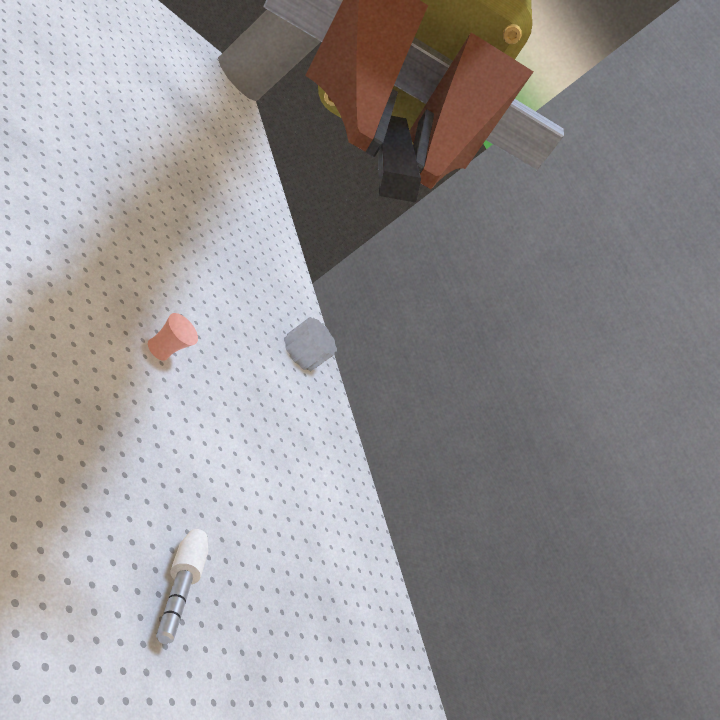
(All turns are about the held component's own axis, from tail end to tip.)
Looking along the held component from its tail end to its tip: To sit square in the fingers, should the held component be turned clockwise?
No

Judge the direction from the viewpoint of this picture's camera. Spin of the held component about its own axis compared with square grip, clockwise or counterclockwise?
Counterclockwise

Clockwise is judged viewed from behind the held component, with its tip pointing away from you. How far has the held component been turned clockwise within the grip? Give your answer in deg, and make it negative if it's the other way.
19
